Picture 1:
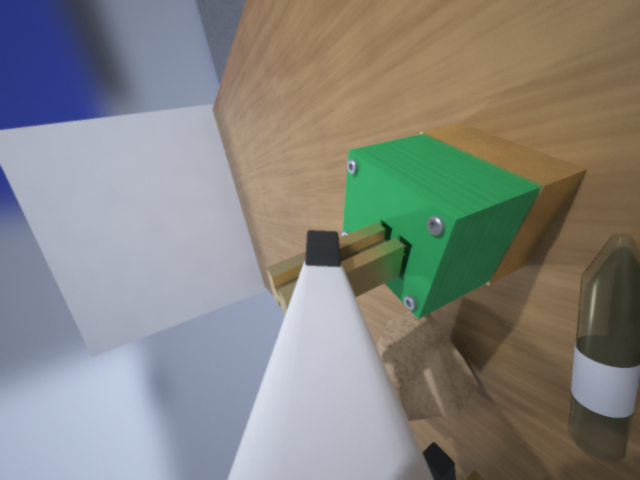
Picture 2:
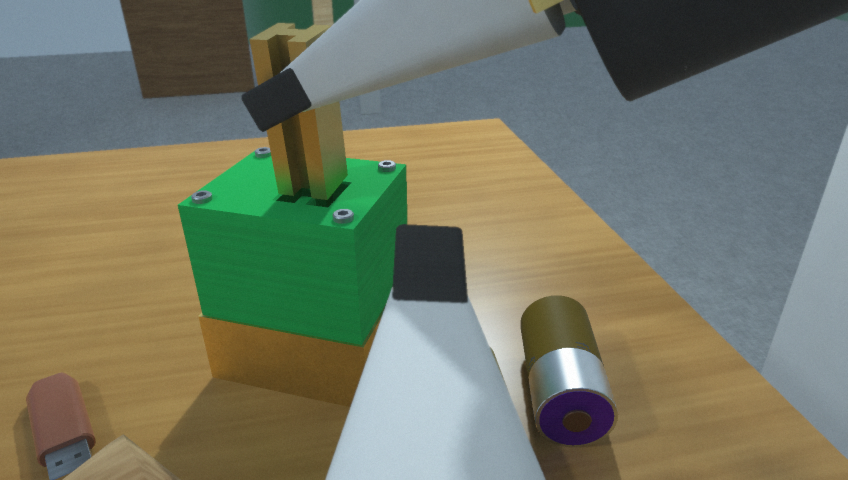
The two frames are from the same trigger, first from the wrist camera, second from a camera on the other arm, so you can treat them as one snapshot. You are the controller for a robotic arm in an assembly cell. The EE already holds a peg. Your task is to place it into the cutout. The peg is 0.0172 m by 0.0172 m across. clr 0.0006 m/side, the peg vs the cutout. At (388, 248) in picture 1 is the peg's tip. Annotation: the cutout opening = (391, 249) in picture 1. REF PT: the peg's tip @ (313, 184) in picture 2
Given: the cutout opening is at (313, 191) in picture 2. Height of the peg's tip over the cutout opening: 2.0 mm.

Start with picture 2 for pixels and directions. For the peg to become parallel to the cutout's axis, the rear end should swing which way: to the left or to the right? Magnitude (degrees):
2° right

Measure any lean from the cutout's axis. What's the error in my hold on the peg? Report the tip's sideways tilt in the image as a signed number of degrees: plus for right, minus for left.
2°

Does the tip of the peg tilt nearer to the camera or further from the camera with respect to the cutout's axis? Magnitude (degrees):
4° further

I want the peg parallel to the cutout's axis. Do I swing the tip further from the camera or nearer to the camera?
nearer

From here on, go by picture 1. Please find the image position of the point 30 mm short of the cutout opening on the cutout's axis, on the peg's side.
(330, 273)

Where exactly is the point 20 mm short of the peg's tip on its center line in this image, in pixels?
(347, 267)

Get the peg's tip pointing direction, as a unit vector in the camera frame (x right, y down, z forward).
[0.88, -0.35, 0.32]

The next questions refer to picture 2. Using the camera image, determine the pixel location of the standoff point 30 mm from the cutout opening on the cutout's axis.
(303, 102)

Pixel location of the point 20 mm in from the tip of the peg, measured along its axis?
(305, 128)

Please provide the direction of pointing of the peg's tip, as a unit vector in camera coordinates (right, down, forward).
[0.03, 0.83, 0.56]

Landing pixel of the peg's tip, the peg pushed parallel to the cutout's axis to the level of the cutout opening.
(314, 189)

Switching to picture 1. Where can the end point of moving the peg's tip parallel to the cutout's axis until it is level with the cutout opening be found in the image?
(391, 247)

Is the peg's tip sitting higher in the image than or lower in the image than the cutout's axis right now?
higher

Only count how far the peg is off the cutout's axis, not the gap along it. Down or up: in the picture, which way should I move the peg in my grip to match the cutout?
down

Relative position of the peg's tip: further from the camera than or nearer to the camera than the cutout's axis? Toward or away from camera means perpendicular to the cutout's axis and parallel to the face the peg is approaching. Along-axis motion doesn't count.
nearer

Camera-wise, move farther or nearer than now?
Farther
